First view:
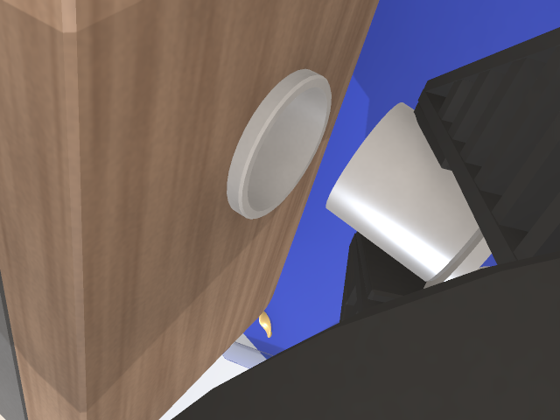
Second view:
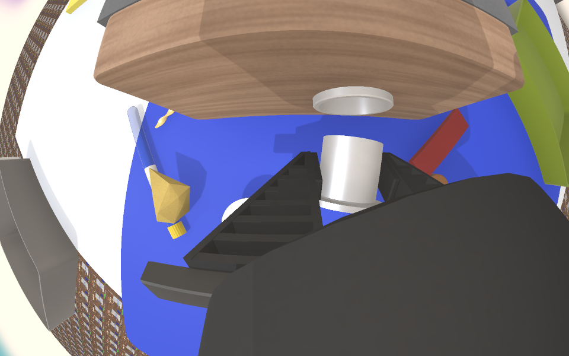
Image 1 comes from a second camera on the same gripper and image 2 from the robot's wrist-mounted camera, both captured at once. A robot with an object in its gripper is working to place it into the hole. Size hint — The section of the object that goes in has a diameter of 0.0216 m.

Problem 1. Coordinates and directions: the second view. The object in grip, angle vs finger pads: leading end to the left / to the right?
right
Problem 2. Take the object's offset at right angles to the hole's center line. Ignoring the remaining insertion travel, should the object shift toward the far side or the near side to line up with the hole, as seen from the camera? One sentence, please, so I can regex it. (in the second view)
It should shift toward the near side.
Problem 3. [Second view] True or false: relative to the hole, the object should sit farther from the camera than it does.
False
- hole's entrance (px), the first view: (289, 152)
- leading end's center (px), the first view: (364, 157)
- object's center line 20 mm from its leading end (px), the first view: (466, 228)
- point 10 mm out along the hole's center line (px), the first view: (341, 180)
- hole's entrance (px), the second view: (353, 107)
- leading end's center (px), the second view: (353, 140)
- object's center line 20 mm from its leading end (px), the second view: (345, 196)
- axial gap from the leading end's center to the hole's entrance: 10.2 mm
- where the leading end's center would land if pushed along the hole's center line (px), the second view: (352, 112)
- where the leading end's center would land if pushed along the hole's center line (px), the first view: (314, 131)
